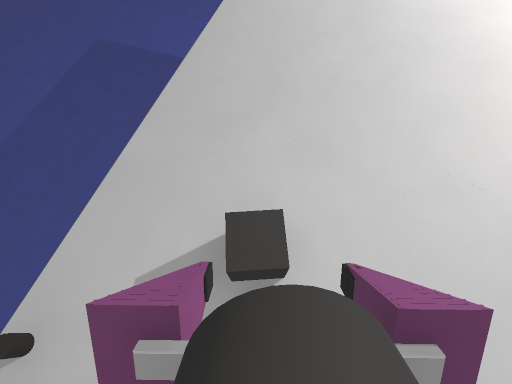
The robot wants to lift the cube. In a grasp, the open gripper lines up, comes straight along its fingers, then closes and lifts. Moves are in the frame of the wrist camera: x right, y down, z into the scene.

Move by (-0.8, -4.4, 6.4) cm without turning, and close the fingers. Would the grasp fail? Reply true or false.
true
